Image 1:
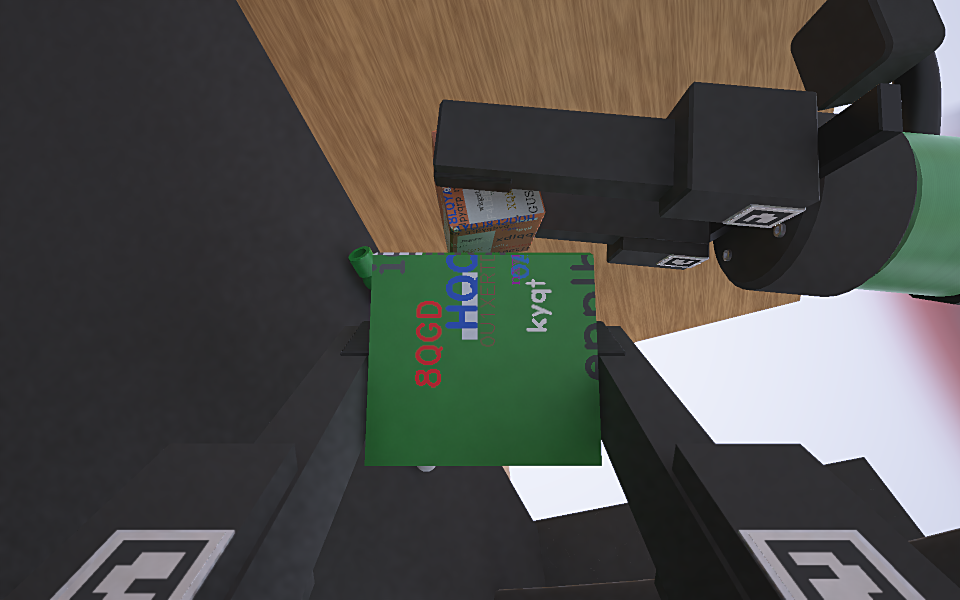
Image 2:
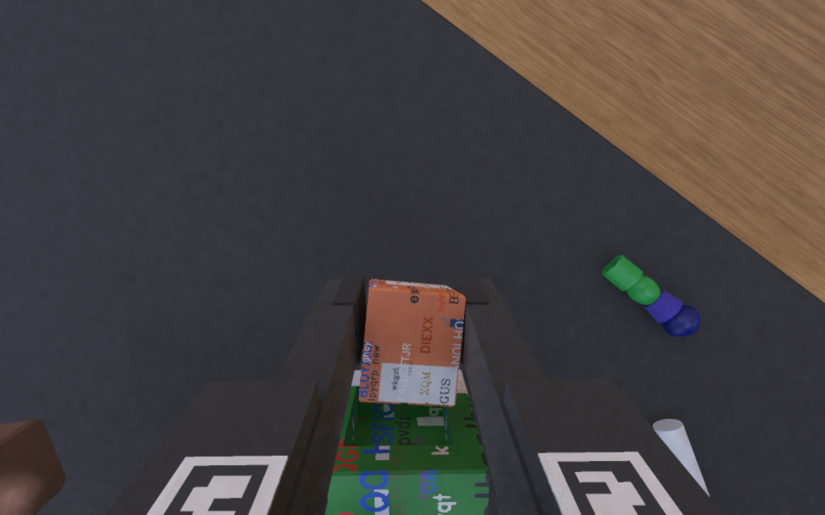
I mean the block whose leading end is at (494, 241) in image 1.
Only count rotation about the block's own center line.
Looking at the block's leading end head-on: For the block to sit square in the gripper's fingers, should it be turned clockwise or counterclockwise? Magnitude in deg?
5° counterclockwise
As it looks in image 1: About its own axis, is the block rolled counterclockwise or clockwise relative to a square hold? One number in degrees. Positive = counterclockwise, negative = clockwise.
-5
